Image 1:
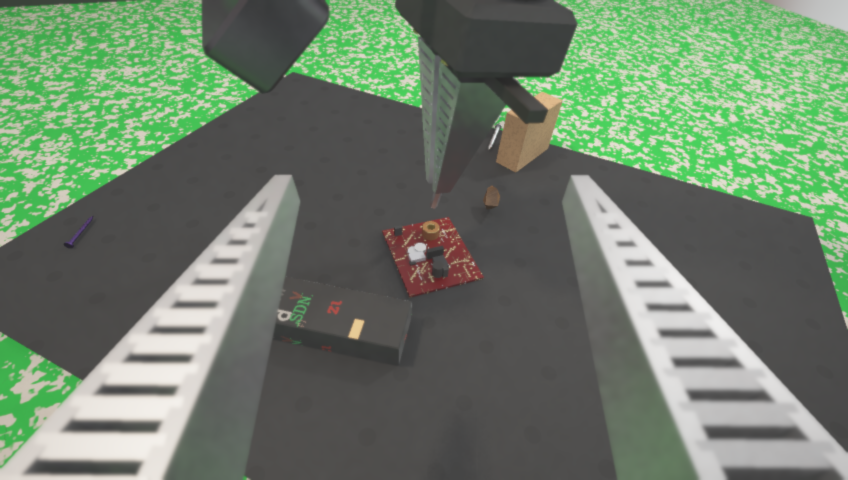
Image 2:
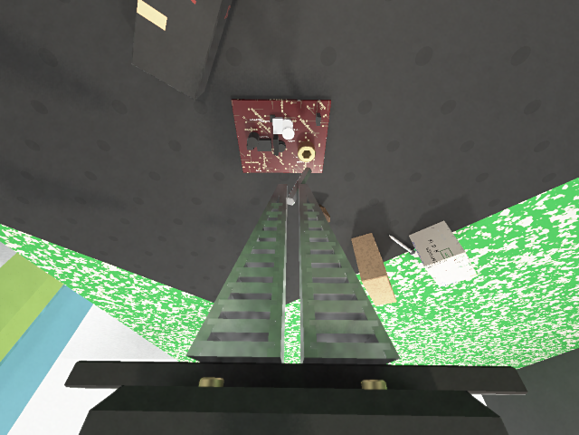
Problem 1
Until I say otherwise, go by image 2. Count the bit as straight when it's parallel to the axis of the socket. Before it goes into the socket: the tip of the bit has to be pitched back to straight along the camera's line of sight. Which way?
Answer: Toward the lens
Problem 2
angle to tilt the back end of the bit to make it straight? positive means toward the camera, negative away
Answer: -3°
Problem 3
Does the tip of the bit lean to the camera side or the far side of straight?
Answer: It leans to the far side, by 3°.
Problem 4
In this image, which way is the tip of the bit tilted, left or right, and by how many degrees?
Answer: Right, 19 degrees
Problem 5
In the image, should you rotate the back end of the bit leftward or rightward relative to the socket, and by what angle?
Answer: Rightward, 19°
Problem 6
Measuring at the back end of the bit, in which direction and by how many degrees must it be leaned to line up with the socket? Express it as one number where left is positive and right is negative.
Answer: -19°
